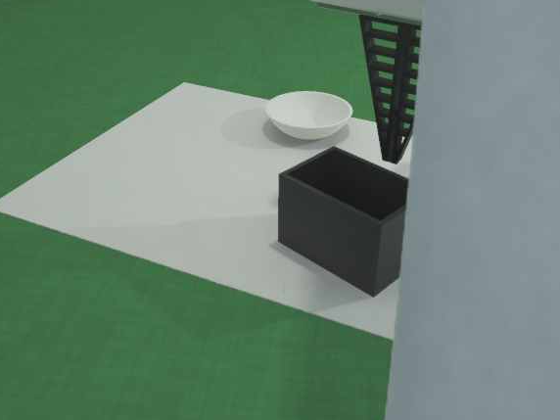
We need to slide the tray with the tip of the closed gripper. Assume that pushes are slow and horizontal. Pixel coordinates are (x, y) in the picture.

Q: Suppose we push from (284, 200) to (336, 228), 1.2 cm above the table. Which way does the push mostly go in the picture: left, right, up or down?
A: right

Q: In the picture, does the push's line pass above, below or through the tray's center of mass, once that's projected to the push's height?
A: Through it

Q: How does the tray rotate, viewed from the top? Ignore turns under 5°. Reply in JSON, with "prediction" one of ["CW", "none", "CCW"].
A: {"prediction": "none"}
